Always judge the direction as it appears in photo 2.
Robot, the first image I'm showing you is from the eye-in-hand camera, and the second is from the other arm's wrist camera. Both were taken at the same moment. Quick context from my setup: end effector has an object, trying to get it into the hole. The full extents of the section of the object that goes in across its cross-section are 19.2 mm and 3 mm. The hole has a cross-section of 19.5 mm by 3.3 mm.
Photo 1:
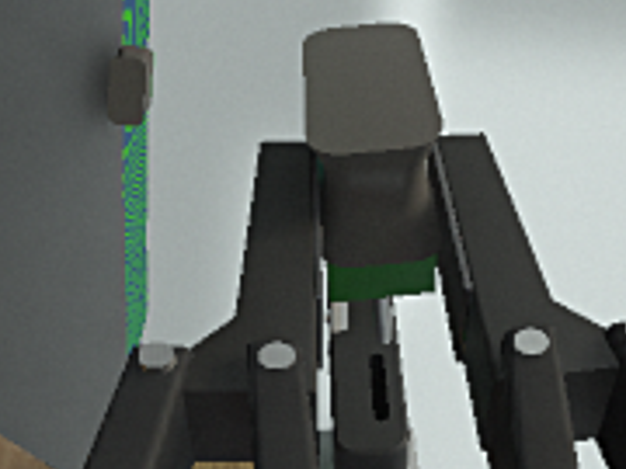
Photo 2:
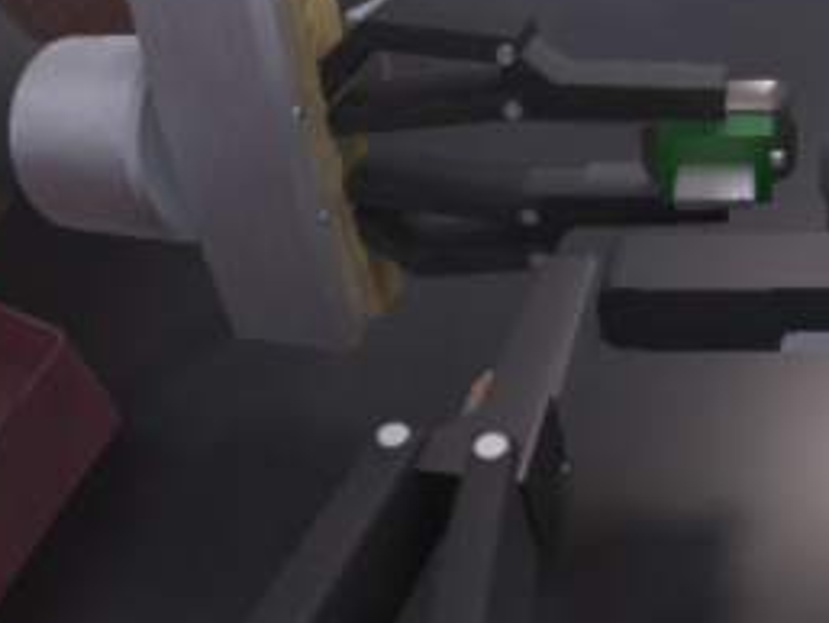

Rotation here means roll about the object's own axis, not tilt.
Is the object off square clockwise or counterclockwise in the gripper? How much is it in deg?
0.0°
